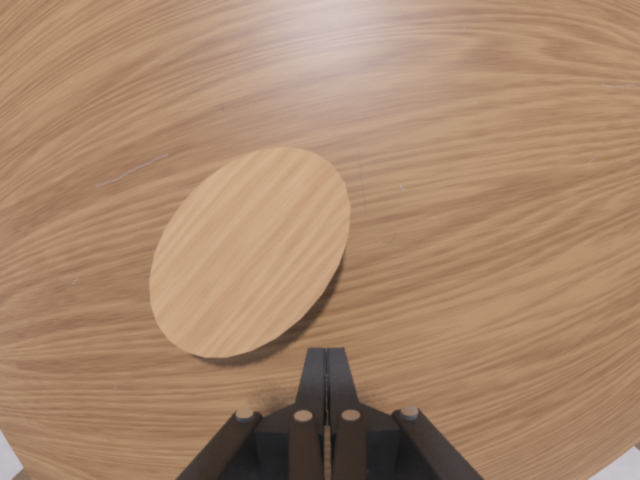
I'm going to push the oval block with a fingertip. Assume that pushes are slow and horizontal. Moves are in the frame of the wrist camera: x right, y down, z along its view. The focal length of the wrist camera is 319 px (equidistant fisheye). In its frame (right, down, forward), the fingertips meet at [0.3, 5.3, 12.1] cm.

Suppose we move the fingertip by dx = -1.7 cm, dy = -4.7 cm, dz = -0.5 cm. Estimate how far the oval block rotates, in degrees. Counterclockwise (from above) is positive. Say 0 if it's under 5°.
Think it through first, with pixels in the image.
The push goes from [326, 371] to [281, 255].
In the image, it goes mostly up.
The center of mass is at [246, 255].
The push's line passes right of the center of mass.
Pushing up, right of the center of mass, turns it counterclockwise.
Answer: 24

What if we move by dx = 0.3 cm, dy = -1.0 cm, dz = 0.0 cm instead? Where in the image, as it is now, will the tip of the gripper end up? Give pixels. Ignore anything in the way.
[333, 349]

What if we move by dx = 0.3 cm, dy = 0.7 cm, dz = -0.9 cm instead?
[333, 397]

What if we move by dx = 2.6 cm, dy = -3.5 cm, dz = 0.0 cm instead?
[393, 285]
